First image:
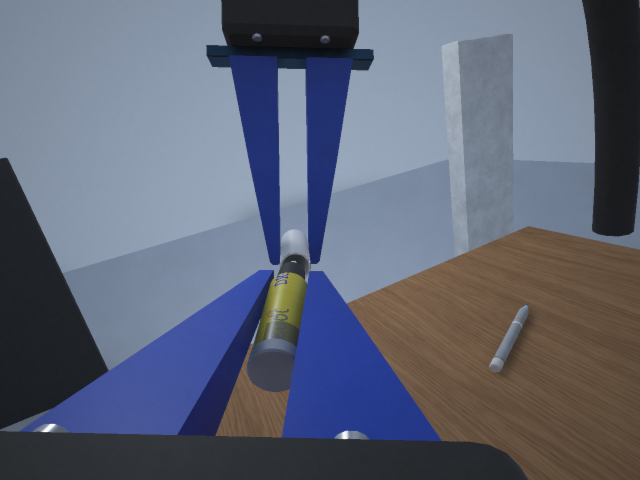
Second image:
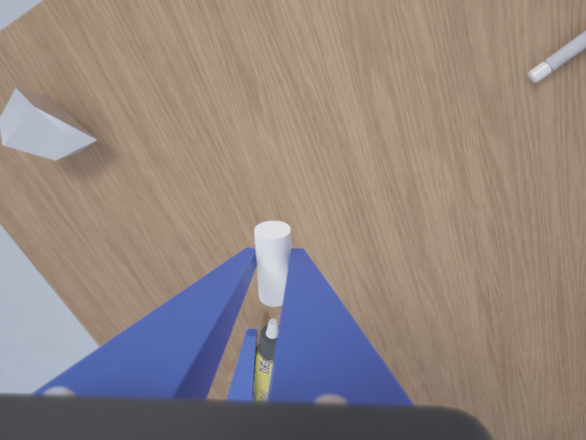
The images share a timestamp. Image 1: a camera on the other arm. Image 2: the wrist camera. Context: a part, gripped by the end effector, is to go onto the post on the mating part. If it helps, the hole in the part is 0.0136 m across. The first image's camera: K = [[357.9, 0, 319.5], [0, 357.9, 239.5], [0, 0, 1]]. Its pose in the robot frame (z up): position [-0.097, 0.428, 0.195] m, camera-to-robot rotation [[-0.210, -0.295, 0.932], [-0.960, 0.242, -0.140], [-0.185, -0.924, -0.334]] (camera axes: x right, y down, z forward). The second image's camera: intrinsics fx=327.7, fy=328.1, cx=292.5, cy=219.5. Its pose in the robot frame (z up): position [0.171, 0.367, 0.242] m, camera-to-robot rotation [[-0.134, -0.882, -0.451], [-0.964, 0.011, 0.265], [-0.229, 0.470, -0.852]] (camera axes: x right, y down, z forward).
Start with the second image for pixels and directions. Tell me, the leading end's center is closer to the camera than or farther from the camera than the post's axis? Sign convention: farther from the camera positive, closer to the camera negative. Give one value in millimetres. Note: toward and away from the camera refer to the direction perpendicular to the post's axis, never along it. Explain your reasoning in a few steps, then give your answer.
The second image: leading end at (275, 295), post at (273, 321)
The first image: leading end at (295, 267), post at (293, 264)
Let g be the gap along the axis, d the offset away from the second image's camera, and s the offset to the right in the second image
s ≈ 0.0 mm
In the second image it looks 12.2 mm out along the axis: 0.64 g + 0.77 d = 12.2
In the first image it looks -1.1 mm out along the axis: 0.46 g - 0.88 d + 0.14 s = -1.1
Solving: g = 10.8 mm, d = 6.9 mm
Answer: 6.9

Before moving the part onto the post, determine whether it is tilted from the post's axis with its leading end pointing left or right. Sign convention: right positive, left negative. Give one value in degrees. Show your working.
Leading end at (275, 295)
30 mm back along its center line: (273, 244)
If it were straight, that would be at (279, 247)
The difference has a component of 6.3 px left
At about 2.27 px/mm, that's 6.3 / 2.27 = 2.8 mm
Its back end leans asin(2.8 / 30) = 5° that way, so its leading end points right
Answer: 5

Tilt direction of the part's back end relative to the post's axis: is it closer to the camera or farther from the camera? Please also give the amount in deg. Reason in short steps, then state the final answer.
If it were straight, the part would be seen about 44° from end-on
It's seen about 48° from end-on
Its back end leans 48 - 44 = 4° farther from the camera, so its leading end points closer to the camera
Answer: 4° farther
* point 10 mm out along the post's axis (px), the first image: (295, 255)
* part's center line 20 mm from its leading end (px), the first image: (294, 252)
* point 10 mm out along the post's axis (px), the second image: (274, 307)
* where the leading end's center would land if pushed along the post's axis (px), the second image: (273, 310)
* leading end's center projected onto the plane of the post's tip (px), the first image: (293, 277)

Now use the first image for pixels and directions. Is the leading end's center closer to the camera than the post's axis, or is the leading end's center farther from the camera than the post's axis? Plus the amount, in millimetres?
6.8 mm farther
